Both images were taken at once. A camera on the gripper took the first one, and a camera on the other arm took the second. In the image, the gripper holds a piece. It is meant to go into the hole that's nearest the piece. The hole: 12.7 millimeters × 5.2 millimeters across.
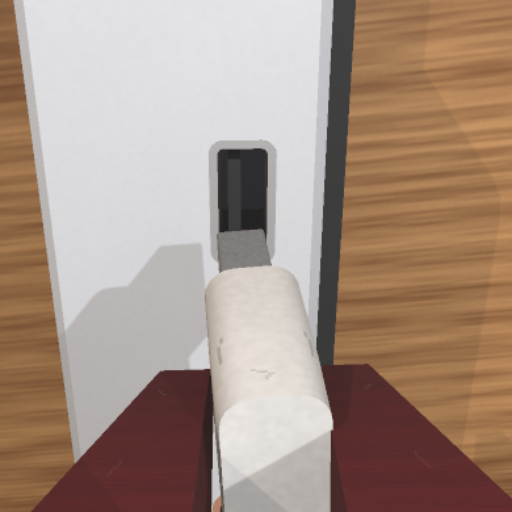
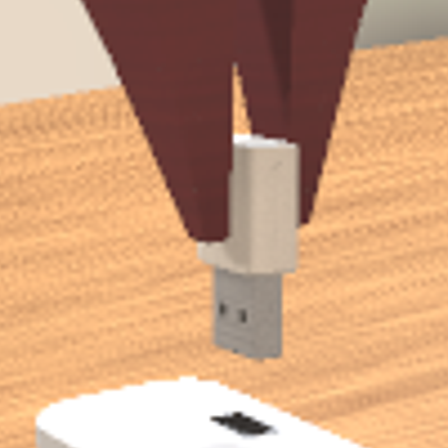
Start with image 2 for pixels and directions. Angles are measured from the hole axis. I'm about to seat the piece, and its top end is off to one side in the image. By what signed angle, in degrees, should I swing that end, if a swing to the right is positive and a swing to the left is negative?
-4.2°
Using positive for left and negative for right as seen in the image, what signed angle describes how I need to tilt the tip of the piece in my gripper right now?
-4.2°
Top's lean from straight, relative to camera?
2.4° away from the camera.
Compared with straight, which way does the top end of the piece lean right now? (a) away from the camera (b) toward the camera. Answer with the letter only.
a
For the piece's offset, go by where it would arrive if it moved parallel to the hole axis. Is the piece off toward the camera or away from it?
toward
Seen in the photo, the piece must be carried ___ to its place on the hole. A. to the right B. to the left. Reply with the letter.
B
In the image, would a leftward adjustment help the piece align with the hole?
Yes
